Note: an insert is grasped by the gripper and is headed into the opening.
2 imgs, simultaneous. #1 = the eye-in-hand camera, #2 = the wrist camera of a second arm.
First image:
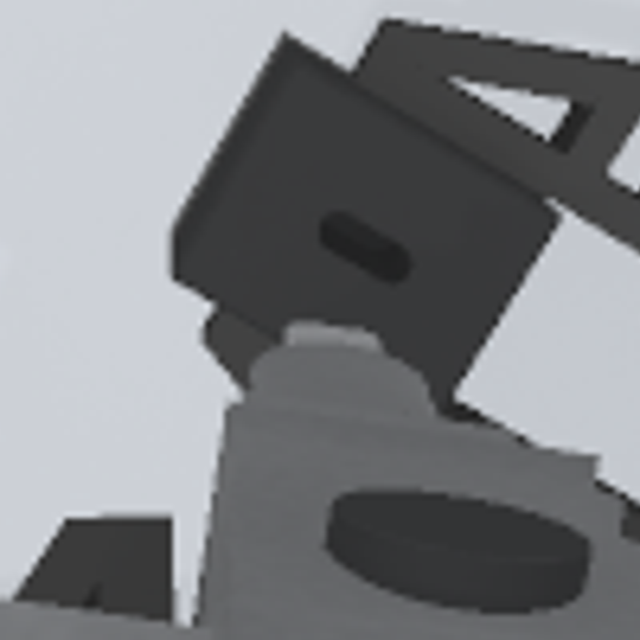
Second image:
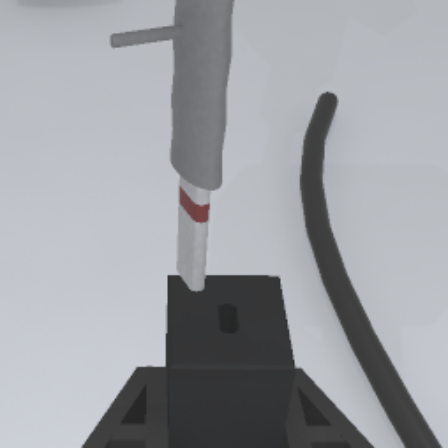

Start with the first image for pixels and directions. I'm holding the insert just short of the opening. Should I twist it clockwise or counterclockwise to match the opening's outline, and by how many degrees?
Clockwise, 22 degrees.
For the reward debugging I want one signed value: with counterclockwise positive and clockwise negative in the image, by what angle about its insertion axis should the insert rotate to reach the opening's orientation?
-22°
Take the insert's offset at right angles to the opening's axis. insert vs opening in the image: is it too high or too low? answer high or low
low
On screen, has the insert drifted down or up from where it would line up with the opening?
Down
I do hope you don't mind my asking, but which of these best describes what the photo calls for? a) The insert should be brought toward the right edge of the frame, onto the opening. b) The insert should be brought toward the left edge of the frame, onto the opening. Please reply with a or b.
a
